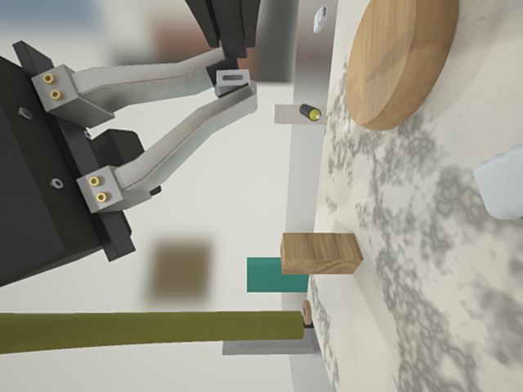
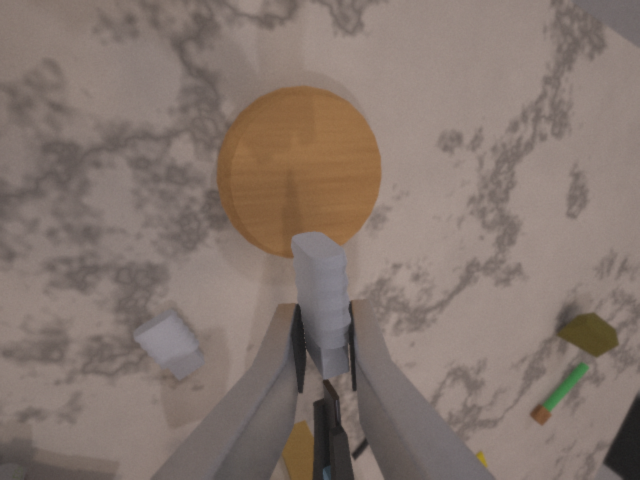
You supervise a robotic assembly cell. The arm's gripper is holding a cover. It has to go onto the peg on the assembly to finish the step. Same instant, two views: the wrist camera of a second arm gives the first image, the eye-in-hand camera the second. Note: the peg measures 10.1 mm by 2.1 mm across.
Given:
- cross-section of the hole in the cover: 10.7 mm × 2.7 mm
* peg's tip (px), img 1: [236, 55]
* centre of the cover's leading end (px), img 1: [232, 77]
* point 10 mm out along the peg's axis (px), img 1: [238, 69]
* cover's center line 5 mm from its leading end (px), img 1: [234, 82]
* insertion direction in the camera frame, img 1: [0.00, 0.00, -1.00]
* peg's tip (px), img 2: [330, 389]
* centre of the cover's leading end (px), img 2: [326, 359]
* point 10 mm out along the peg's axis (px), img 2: [328, 362]
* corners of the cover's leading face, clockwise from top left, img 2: [305, 348], [329, 341], [350, 372], [323, 380]
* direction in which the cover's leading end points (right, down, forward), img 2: [0.08, 0.94, 0.32]
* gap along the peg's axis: 14.0 mm
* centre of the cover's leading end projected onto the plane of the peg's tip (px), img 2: [330, 397]
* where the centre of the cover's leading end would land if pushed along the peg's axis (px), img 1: [228, 59]
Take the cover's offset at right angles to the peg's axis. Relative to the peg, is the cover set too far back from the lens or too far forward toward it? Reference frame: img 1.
Too far forward toward the lens, 0.9 mm.
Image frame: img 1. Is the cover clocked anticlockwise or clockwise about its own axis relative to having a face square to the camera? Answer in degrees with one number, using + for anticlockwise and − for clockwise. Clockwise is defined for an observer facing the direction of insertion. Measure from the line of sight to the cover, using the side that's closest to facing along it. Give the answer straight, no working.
12.2
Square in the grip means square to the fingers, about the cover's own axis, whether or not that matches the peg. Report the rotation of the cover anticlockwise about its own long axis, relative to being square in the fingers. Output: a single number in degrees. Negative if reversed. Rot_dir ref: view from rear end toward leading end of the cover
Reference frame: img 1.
22.3
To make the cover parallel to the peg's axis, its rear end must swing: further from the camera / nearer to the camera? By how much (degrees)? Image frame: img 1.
0.0 degrees
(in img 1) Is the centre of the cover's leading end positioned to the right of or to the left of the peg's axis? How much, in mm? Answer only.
3.5 mm left
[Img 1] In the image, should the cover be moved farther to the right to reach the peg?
Yes
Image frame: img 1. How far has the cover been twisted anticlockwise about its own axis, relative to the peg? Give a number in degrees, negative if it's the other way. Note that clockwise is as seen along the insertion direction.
-1.7
